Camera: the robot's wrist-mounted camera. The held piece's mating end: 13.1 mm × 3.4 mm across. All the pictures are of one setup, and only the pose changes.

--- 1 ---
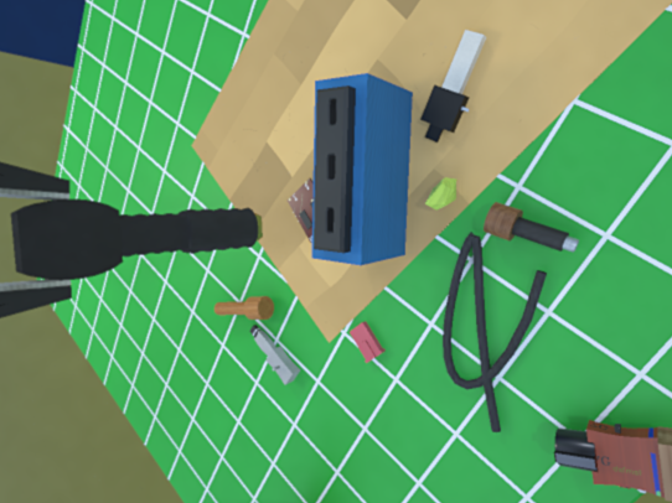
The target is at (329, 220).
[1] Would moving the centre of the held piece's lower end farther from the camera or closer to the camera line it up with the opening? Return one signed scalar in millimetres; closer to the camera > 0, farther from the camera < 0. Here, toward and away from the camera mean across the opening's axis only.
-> -3.2

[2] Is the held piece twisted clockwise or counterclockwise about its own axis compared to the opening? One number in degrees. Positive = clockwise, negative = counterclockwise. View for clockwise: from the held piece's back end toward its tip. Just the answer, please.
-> -5

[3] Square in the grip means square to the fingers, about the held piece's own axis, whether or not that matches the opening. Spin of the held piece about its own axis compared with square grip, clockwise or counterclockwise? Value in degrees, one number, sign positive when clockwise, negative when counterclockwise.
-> 1

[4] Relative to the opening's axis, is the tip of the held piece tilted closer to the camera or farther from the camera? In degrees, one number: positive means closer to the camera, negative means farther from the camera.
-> 4
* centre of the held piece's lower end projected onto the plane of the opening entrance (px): (334, 221)
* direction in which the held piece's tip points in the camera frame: [0.63, -0.08, 0.77]

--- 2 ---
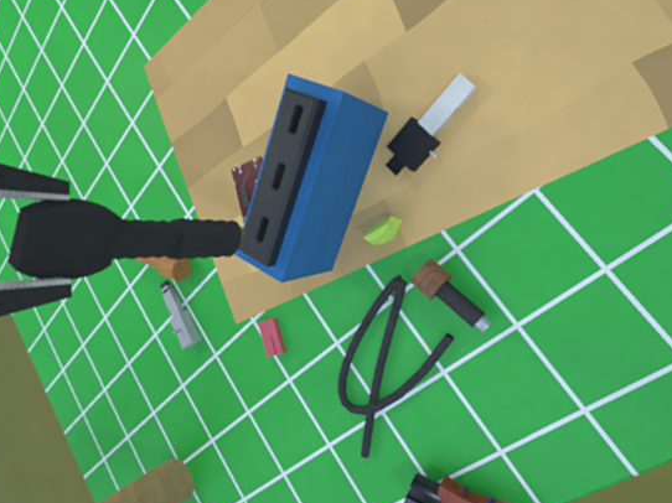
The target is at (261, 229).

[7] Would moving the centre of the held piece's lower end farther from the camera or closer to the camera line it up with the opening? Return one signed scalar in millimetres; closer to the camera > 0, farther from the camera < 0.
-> -7.7

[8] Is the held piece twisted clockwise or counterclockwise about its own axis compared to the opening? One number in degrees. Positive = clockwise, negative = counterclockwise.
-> 3

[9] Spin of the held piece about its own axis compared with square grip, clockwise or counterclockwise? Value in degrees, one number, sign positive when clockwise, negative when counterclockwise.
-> 27

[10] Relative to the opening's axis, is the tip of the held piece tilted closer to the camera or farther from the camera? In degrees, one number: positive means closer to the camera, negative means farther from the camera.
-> 0
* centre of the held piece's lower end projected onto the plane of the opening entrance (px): (273, 235)
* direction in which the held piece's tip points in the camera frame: [0.50, -0.01, 0.87]

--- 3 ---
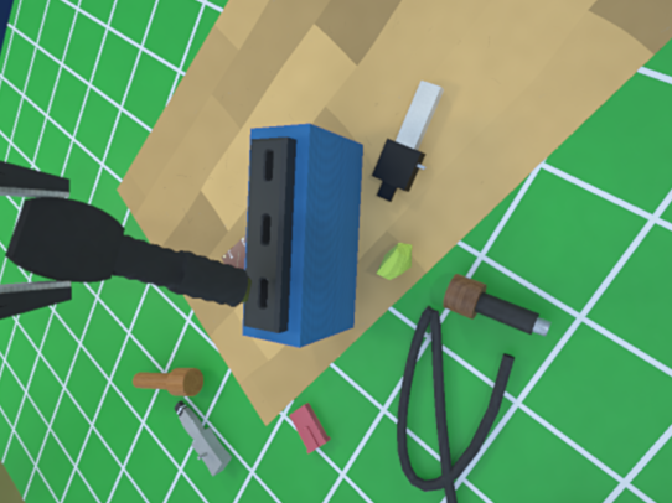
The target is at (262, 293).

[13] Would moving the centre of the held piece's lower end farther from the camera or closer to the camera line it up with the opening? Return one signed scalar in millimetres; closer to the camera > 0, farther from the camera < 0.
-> 2.0

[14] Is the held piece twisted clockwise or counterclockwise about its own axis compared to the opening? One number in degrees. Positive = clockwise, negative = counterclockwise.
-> -4

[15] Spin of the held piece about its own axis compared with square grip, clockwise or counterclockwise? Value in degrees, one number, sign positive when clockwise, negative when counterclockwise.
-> -1

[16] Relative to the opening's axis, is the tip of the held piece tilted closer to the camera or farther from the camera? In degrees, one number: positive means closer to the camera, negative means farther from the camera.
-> 3
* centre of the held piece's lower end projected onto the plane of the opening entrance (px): (259, 288)
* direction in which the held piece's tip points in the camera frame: [0.56, 0.28, 0.78]

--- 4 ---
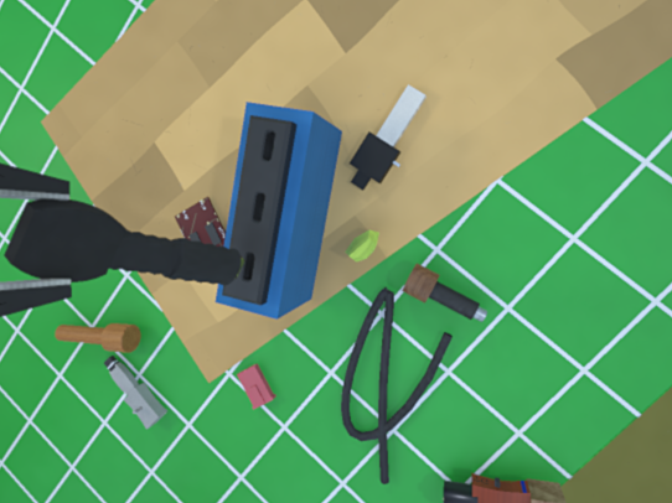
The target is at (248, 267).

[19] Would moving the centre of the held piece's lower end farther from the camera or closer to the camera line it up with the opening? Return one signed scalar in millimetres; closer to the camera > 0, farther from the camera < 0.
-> -0.2

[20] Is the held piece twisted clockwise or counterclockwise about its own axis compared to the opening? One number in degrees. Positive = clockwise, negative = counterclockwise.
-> 15

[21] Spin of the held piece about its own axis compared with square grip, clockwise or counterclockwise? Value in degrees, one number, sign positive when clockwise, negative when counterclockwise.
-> 26

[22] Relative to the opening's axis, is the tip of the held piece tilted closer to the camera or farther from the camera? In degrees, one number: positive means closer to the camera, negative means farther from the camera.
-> 11
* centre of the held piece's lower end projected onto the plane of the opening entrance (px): (248, 266)
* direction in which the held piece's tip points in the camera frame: [0.49, 0.16, 0.86]

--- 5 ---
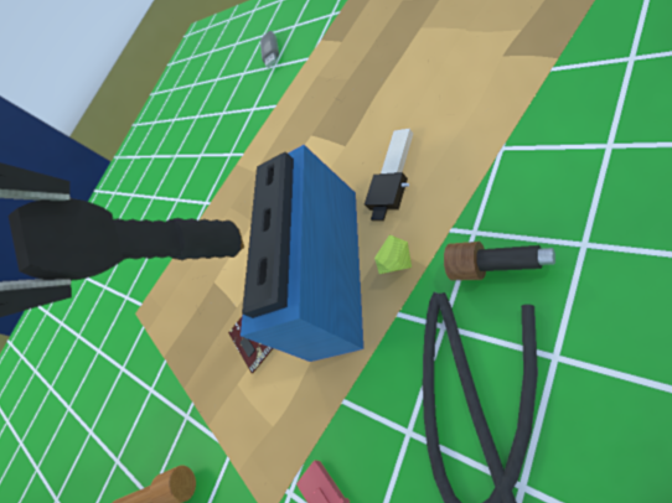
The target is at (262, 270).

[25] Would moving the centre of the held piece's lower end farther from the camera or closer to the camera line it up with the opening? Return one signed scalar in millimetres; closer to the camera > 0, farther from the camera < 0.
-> 11.7

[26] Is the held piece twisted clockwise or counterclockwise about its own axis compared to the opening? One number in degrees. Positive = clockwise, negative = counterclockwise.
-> -2

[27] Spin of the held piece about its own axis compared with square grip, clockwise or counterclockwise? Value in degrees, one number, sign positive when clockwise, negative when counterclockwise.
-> -20

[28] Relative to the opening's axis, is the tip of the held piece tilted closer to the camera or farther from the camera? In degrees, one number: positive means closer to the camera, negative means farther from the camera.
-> -17
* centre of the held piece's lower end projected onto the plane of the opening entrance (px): (258, 249)
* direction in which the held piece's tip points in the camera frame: [0.50, -0.01, 0.87]

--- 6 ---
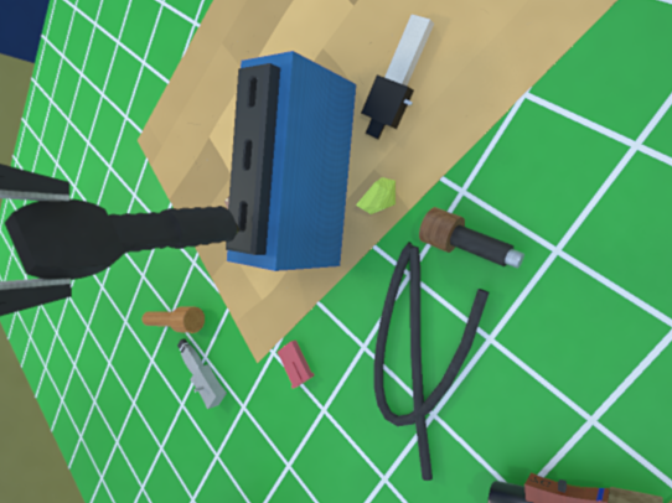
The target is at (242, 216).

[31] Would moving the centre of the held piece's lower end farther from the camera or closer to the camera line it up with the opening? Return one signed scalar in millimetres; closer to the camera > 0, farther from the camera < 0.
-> -0.5

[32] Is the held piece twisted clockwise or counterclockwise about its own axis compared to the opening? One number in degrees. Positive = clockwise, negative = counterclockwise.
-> -36

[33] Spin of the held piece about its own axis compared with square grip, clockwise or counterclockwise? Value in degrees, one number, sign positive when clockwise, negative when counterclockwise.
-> -30

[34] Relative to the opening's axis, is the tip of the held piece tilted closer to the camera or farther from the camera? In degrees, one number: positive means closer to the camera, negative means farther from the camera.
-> -8
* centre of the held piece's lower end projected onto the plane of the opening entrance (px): (243, 223)
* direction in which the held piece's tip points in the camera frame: [0.46, -0.11, 0.88]

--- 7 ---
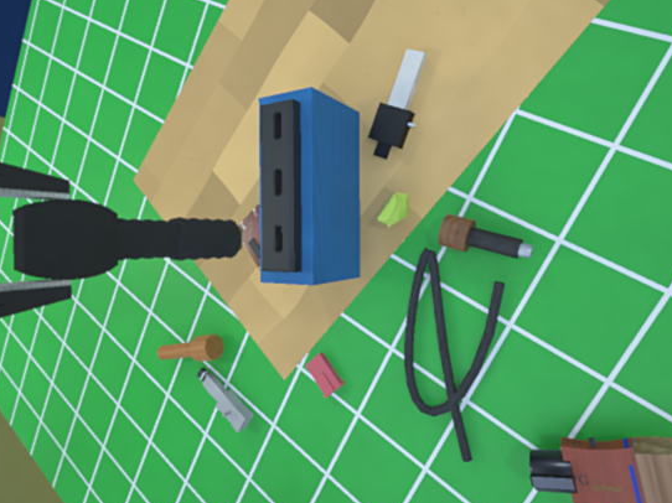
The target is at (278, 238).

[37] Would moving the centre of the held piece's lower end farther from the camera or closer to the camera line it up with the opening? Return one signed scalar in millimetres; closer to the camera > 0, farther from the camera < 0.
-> 0.0

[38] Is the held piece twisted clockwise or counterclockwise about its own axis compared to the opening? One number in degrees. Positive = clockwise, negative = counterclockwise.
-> 0

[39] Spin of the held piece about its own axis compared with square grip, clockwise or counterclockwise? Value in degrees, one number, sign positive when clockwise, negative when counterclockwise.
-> 0

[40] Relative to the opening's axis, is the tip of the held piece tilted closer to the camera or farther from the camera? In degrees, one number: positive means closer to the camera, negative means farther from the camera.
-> 0
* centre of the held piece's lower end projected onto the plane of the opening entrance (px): (278, 238)
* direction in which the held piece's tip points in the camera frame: [0.50, -0.01, 0.87]

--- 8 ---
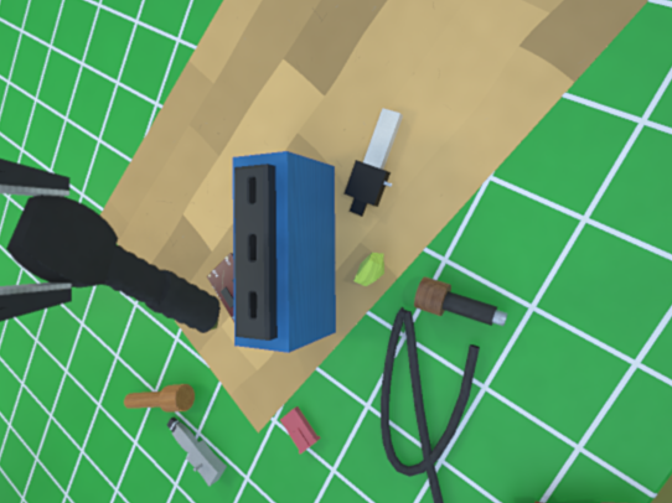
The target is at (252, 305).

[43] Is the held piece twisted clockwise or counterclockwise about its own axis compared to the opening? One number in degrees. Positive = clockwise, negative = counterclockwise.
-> -10

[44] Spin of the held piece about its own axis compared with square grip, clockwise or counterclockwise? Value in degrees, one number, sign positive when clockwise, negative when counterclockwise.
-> -10

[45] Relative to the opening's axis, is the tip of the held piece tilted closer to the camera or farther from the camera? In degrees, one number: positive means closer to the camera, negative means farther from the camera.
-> -8
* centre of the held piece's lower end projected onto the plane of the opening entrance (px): (252, 309)
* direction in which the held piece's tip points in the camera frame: [0.38, 0.45, 0.81]
